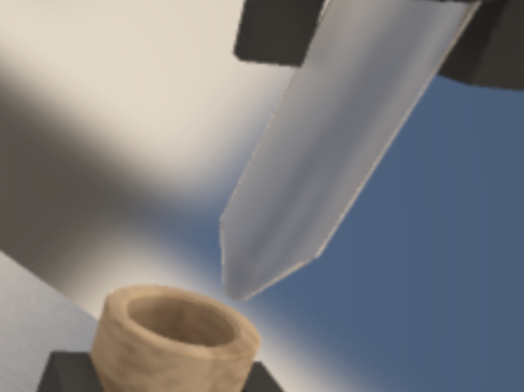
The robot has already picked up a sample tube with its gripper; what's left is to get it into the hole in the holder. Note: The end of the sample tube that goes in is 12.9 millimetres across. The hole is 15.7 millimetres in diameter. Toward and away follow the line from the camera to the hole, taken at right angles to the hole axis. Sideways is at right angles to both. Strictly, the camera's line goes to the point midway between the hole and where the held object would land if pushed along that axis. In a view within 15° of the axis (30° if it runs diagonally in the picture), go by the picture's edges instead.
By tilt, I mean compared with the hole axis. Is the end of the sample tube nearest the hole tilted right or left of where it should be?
left
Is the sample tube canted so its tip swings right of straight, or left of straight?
Left
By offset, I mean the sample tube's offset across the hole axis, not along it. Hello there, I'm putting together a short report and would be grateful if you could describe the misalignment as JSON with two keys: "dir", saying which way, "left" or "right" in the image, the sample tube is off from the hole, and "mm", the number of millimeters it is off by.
{"dir": "right", "mm": 5.9}
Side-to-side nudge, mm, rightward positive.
-5.9 mm
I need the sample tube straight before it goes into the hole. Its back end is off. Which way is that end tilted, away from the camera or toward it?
Toward the camera.
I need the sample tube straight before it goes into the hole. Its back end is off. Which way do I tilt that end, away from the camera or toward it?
Away from the camera.
